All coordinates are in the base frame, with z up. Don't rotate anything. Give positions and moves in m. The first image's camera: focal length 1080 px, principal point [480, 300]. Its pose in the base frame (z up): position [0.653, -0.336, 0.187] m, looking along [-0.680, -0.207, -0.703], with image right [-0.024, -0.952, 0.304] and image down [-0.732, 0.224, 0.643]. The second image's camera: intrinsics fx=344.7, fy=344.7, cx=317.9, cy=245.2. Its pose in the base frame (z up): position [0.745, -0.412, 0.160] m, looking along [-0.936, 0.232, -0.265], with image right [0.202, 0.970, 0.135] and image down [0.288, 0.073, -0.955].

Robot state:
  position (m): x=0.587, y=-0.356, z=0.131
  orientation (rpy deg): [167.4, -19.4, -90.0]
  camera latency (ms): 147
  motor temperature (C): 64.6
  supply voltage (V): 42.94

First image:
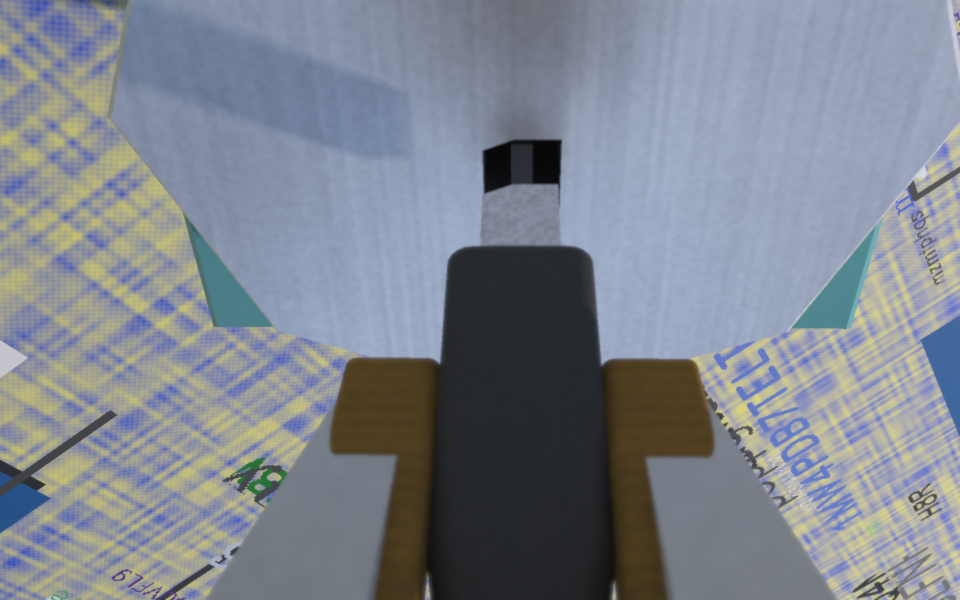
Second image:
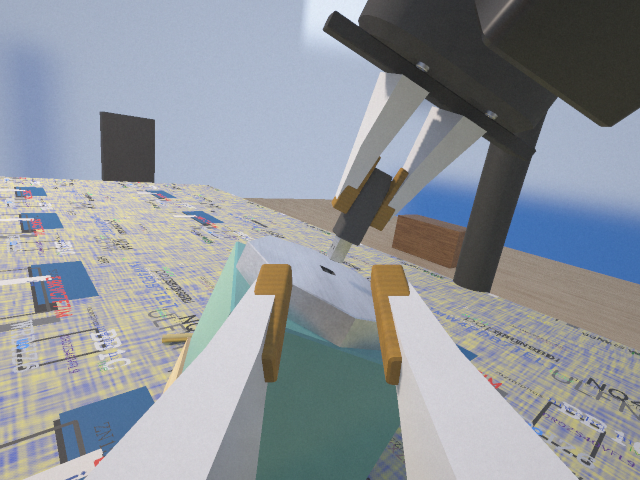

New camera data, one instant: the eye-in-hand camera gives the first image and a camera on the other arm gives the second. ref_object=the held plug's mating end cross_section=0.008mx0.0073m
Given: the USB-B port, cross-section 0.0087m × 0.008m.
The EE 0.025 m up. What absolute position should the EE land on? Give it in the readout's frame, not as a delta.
x=0.587, y=-0.356, z=0.156
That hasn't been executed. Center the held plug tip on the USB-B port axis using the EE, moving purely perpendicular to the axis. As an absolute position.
x=0.587, y=-0.356, z=0.131
